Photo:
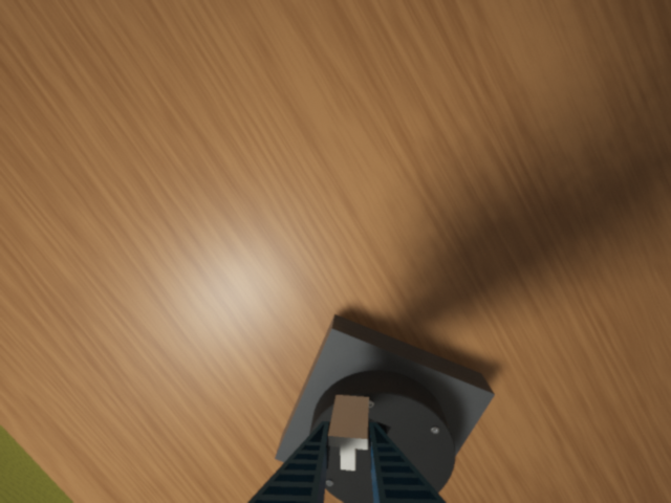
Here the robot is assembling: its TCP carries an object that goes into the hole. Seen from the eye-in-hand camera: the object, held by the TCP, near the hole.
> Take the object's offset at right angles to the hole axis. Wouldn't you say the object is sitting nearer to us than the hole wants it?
Yes

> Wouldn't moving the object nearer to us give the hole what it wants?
No

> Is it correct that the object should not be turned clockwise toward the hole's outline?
No

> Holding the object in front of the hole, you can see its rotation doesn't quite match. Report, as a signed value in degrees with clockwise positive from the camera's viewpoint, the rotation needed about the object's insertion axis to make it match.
+23 degrees

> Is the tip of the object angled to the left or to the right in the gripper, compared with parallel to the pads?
Right

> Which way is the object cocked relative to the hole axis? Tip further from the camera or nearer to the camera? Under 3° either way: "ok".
ok

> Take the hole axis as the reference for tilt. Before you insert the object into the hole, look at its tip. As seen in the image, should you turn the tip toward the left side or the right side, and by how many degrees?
The left side, 3 degrees

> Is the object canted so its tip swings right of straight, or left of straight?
Right
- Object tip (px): (352, 410)
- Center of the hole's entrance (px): (371, 433)
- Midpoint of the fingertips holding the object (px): (348, 432)
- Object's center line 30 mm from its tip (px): (347, 452)
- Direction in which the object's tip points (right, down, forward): [0.13, -0.21, 0.97]
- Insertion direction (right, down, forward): [0.08, -0.23, 0.97]
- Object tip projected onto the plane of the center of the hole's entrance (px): (352, 398)
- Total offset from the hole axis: 29.0 mm
